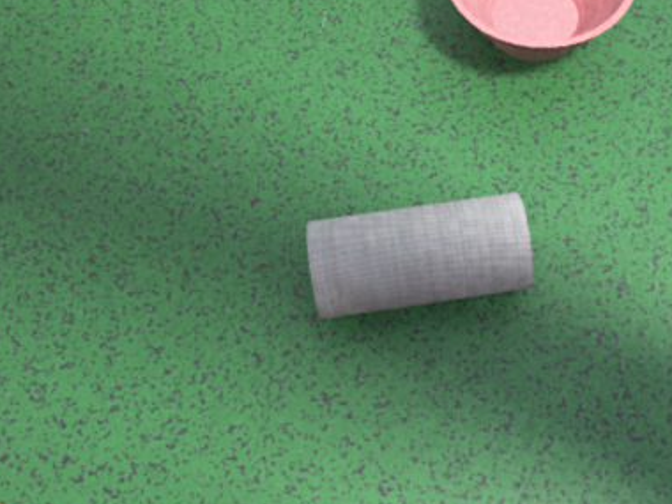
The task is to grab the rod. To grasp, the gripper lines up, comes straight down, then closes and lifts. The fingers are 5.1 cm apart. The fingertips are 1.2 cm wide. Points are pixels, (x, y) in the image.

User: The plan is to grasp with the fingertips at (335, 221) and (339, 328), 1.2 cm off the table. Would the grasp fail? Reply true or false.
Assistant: false
